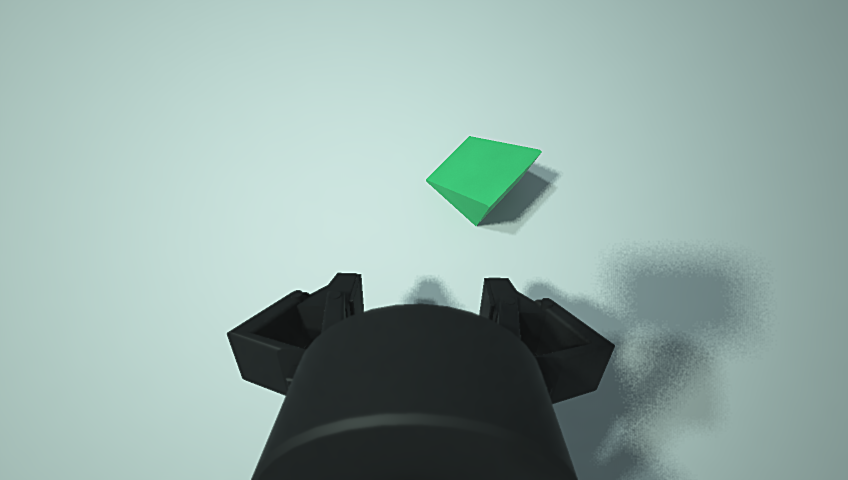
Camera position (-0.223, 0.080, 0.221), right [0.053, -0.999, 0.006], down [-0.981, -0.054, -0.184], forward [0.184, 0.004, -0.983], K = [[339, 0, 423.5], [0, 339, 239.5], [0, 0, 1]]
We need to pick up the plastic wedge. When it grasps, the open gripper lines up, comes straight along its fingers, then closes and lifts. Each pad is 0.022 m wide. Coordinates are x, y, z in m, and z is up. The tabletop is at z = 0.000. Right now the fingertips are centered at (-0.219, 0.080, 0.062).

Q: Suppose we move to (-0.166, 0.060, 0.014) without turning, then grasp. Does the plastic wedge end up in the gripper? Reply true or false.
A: false

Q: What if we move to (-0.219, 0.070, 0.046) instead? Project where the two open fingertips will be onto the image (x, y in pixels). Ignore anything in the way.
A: (389, 294) and (497, 297)

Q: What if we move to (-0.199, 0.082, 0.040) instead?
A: (370, 255) and (473, 258)

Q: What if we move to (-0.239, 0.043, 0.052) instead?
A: (440, 338) and (555, 342)

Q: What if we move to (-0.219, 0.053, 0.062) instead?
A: (421, 295) and (540, 299)

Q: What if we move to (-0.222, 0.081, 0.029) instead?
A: (370, 299) and (469, 302)

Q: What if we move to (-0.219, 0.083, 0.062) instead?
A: (357, 292) and (476, 295)
